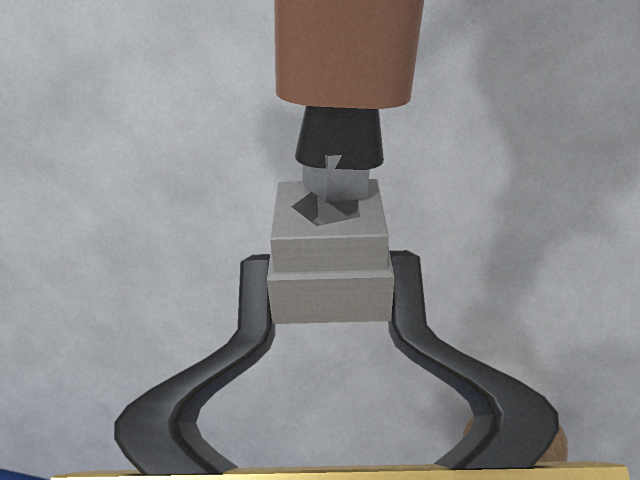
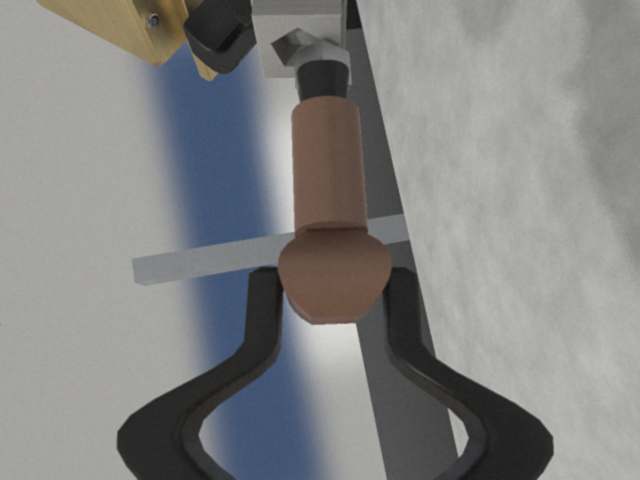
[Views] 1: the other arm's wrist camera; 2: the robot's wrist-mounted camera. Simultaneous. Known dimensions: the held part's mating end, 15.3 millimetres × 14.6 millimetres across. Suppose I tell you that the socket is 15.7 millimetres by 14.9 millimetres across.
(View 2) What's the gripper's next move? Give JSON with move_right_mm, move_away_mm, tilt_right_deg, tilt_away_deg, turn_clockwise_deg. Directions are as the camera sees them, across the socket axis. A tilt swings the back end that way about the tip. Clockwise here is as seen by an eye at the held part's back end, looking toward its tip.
{"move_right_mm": -6.2, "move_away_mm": -1.8, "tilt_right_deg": -3, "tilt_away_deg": -4, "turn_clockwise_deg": -1}

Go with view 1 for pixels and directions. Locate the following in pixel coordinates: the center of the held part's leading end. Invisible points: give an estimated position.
[337, 187]

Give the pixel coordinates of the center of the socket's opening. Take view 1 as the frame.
[328, 205]

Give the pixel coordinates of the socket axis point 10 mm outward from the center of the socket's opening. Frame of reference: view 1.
[327, 165]

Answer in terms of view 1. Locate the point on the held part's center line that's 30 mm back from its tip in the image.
[345, 50]

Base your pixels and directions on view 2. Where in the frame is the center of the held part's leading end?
[321, 57]

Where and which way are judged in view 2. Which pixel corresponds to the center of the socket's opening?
[299, 49]

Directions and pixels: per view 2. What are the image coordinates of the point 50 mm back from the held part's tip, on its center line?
[330, 225]

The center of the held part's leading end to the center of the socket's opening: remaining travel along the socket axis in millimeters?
1 mm

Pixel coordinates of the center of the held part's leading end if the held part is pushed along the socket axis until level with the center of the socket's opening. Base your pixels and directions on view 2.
[321, 55]

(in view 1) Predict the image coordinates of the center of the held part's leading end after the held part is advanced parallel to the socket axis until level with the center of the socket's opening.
[337, 190]
